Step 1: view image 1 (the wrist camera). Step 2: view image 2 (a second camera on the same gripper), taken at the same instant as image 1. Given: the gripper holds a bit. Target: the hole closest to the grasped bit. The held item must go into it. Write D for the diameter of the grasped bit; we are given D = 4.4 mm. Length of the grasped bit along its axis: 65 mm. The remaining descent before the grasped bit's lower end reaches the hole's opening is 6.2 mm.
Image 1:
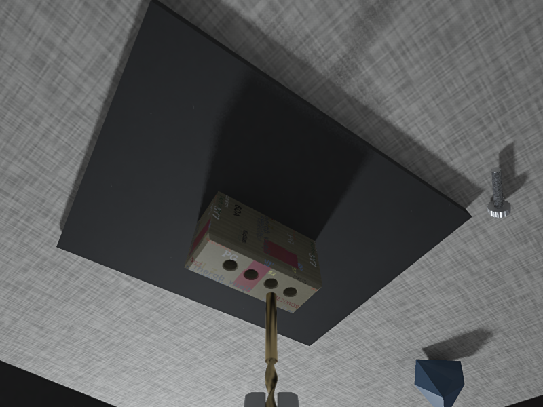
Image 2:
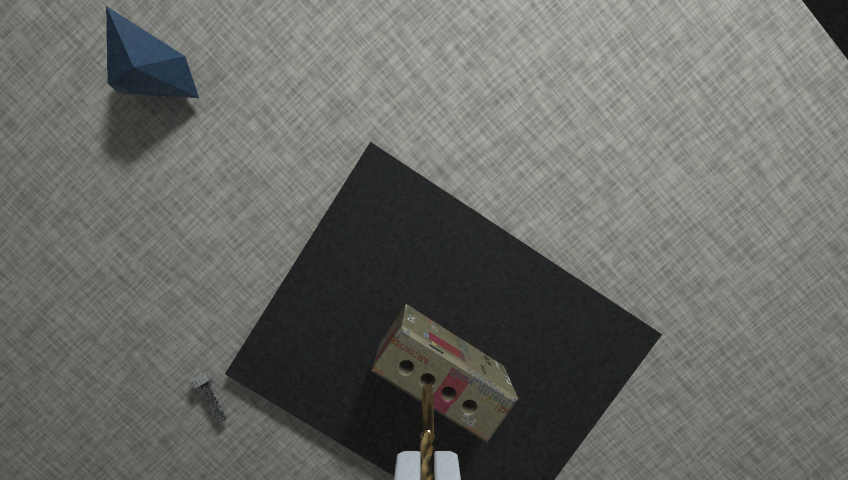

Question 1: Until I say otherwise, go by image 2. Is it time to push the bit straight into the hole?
Yes. It's lined up and straight, so guide it straight in.
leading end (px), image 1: (271, 294)
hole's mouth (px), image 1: (271, 283)
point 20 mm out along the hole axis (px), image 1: (271, 323)
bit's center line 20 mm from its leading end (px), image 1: (271, 337)
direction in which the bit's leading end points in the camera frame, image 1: [0.00, -0.57, 0.82]
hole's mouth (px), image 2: (427, 381)
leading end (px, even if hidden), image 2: (427, 389)
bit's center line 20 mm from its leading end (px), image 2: (427, 419)
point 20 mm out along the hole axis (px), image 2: (427, 408)
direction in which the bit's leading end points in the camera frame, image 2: [0.00, -0.11, 0.99]
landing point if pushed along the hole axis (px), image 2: (427, 381)
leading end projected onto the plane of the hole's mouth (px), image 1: (271, 283)
